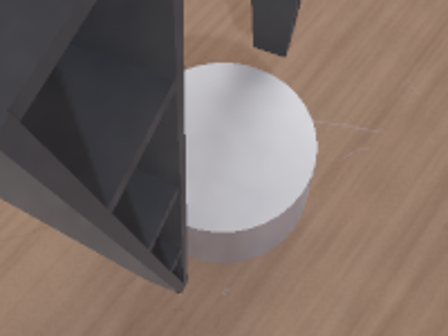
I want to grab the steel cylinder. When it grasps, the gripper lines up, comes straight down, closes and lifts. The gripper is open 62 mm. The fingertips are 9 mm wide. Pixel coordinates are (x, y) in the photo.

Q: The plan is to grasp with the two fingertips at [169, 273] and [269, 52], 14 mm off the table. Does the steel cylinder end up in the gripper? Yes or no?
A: Yes
